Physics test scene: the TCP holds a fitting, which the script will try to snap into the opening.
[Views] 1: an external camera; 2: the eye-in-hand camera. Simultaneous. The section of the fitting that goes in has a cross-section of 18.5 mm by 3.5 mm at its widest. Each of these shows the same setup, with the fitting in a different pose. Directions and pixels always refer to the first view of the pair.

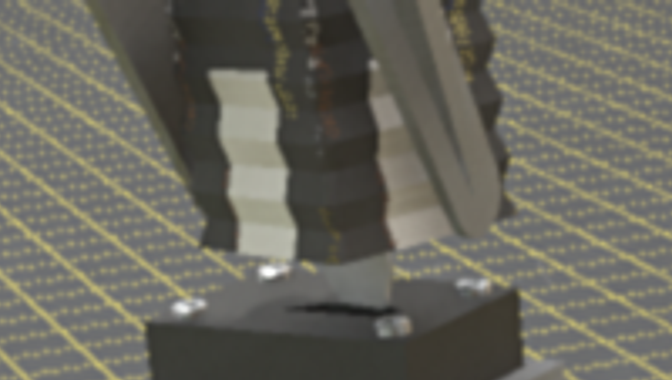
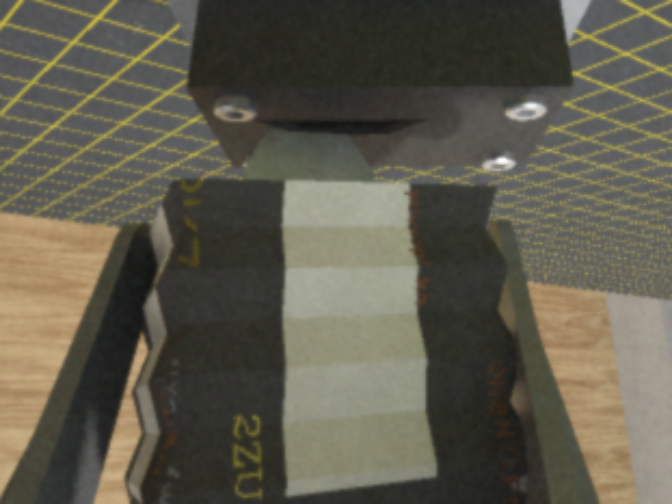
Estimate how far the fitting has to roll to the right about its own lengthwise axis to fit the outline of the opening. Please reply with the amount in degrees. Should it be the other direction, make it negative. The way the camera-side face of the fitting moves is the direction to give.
20
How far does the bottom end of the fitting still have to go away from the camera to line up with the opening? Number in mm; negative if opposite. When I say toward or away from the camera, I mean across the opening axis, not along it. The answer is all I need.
5.2
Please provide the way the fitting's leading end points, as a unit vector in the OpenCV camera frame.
[0.13, 0.92, 0.36]
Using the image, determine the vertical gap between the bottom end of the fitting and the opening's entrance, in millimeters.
2.1

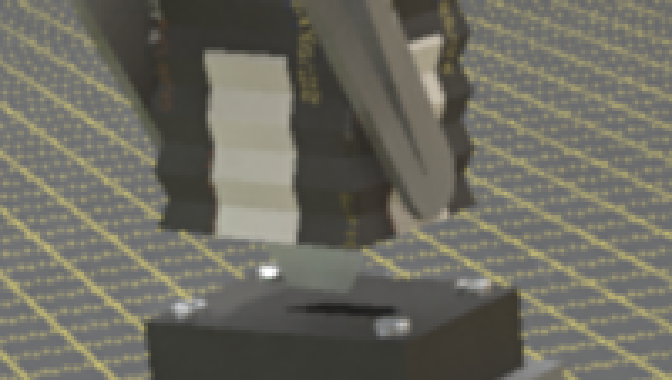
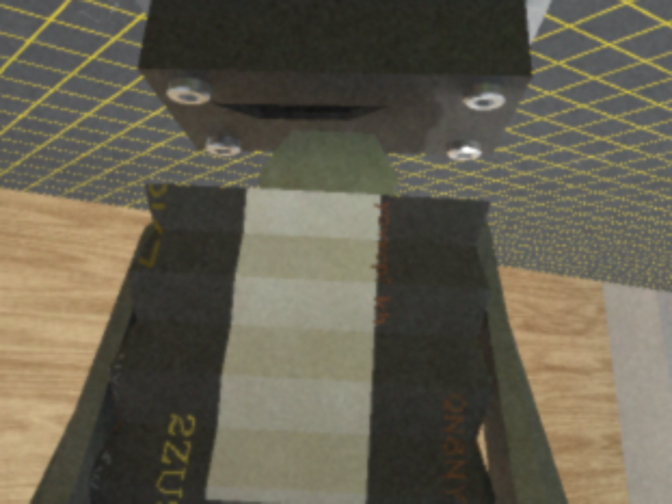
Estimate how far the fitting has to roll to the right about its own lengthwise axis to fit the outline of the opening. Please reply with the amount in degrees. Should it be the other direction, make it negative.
0
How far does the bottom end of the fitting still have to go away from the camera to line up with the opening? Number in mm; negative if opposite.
-1.8
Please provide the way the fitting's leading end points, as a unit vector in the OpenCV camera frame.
[0.03, 0.92, 0.39]
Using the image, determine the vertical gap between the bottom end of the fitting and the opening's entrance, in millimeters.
3.5

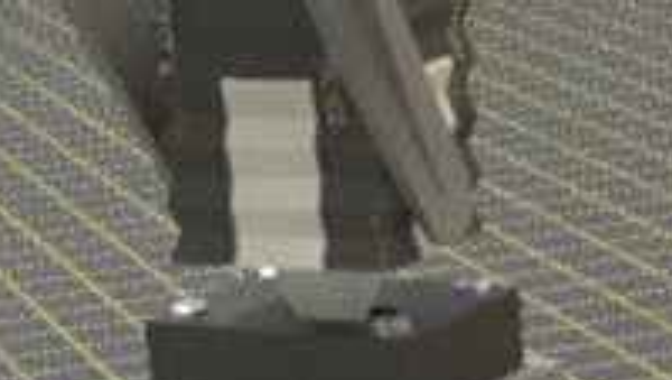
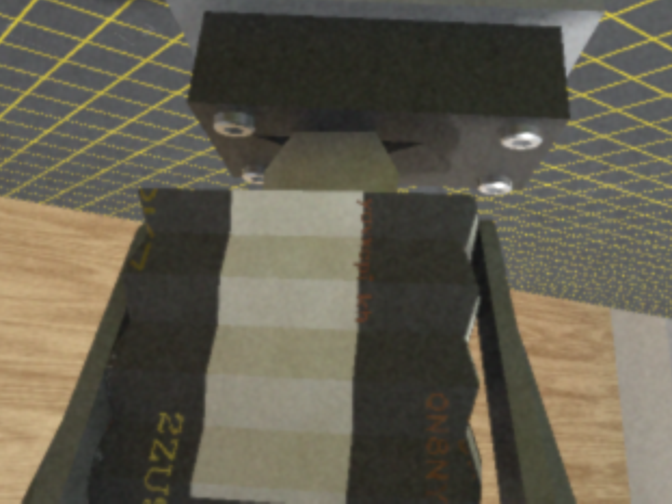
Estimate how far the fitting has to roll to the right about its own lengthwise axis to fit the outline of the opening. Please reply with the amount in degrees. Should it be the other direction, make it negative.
-7
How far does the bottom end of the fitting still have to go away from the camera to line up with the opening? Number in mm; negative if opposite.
5.1
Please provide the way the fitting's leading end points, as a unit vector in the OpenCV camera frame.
[0.05, 0.93, 0.36]
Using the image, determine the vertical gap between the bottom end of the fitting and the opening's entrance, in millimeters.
0.2
